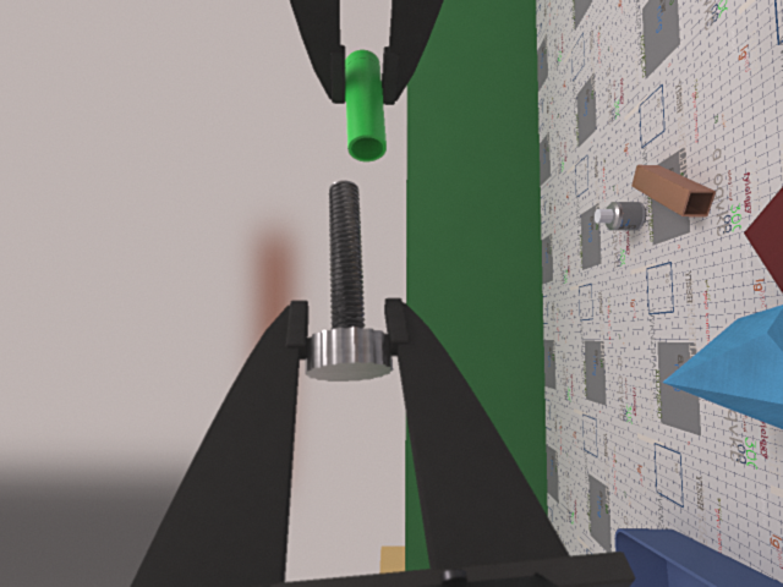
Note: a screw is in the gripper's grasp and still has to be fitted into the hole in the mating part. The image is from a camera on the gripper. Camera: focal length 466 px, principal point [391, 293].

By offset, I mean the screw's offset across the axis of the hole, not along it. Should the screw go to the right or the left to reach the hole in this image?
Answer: The right
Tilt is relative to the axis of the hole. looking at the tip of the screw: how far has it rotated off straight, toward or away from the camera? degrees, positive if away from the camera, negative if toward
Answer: -2°
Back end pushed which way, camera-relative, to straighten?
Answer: Toward the camera.
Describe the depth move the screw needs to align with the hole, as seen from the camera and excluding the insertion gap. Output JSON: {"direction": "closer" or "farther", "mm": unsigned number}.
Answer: {"direction": "farther", "mm": 3.6}
